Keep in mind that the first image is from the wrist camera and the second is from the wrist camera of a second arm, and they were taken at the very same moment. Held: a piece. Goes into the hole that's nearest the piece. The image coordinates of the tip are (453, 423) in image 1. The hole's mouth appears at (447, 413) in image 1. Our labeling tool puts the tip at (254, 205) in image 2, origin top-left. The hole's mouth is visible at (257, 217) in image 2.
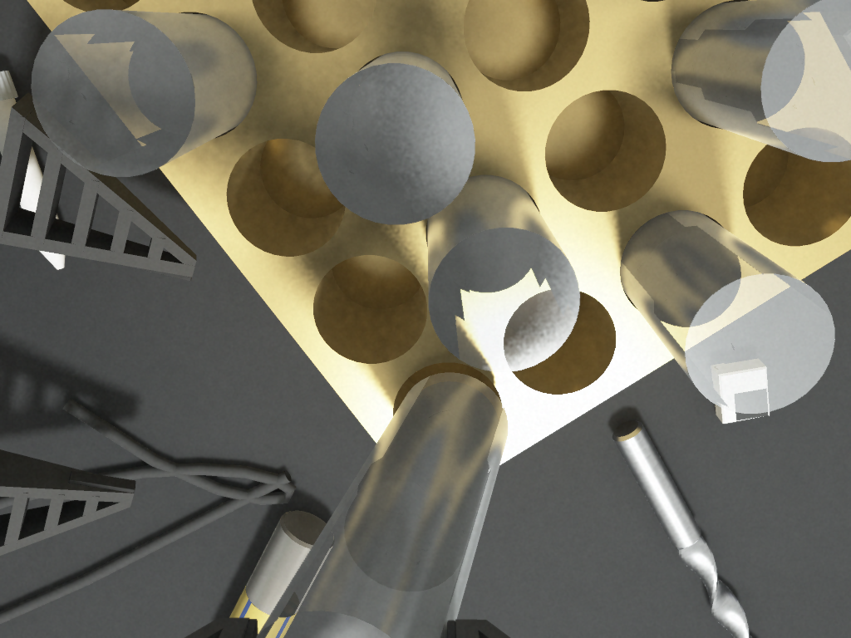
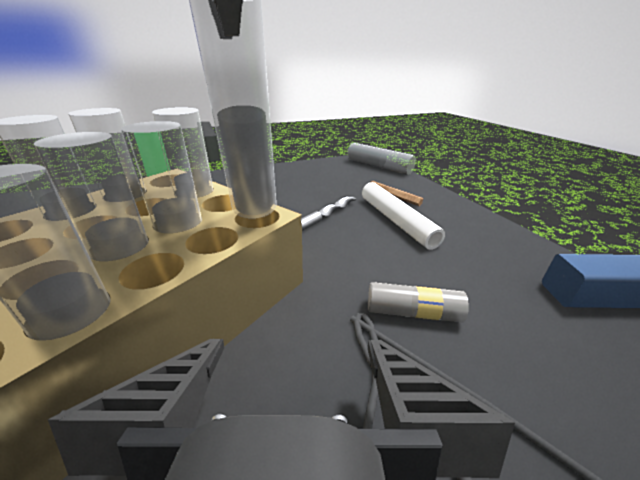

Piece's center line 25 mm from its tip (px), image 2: (249, 172)
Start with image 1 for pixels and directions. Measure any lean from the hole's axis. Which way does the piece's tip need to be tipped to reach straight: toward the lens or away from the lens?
Toward the lens, by 3°.
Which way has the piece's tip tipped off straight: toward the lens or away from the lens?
Away from the lens, by 3°.
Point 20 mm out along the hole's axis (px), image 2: (254, 189)
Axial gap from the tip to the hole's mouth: 8.1 mm
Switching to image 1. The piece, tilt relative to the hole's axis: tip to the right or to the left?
Right
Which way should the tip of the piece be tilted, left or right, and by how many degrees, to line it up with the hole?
Left, 11 degrees
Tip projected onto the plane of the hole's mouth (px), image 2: (255, 216)
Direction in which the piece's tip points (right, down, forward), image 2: [-0.04, 0.72, 0.69]
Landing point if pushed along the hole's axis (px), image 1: (452, 410)
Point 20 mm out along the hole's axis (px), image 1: (449, 446)
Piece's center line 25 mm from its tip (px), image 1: (435, 463)
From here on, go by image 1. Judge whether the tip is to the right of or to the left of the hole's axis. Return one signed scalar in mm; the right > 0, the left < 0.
1.4
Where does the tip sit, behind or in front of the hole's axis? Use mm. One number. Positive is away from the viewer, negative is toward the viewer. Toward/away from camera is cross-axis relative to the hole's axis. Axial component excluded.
-0.8
